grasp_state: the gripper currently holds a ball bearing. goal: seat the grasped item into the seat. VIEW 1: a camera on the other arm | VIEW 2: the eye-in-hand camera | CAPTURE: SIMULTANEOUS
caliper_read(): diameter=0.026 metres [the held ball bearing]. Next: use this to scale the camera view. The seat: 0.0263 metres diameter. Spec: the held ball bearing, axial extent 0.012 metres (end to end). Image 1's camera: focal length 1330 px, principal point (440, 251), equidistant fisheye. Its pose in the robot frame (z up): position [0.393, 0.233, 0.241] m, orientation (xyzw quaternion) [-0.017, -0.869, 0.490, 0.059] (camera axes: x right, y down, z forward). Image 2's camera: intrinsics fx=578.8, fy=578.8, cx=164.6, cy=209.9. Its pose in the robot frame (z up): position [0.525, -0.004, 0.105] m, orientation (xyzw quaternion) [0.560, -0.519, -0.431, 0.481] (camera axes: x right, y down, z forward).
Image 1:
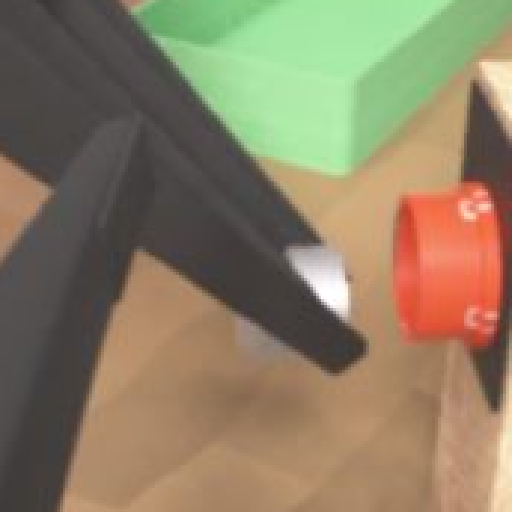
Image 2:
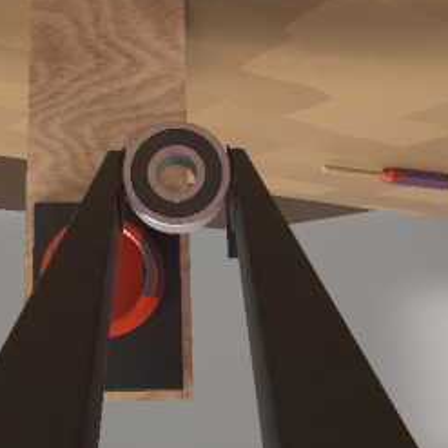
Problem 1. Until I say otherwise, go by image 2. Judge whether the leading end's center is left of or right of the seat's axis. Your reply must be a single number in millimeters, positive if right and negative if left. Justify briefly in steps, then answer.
Leading end at (176, 183), seat at (98, 273)
Gap along the axis ≈ 9.9 mm
Pushed straight in, it lands at (176, 191)
Its miss has a component of 78.0 px right
Scale that way ≈ 3.66 px/mm
Offset = 78.0 / 3.66 = 21.3 mm
Answer: +21.3

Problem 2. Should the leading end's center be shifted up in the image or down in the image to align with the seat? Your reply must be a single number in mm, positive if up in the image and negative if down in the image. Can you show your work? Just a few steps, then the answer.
Leading end at (176, 183), seat at (98, 273)
Gap along the axis ≈ 9.9 mm
Pushed straight in, it lands at (176, 191)
Its miss has a component of 81.7 px up in the image
Scale that way ≈ 3.64 px/mm
Offset = 81.7 / 3.64 = 22.4 mm
Answer: -22.4

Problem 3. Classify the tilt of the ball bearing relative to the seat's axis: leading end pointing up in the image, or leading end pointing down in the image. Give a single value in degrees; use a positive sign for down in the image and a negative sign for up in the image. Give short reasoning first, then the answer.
Leading end at (176, 183)
10 mm back along its center line: (176, 174)
If it were straight, that would be at (176, 175)
The difference has a component of 0.8 px up in the image
At about 4.03 px/mm, that's 0.8 / 4.03 = 0.2 mm
Its back end leans asin(0.2 / 10) = 1° that way, so its leading end points down in the image
Answer: +1
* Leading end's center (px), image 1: (339, 301)
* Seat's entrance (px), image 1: (406, 268)
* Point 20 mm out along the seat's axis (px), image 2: (86, 268)
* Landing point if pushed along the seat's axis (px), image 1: (382, 300)
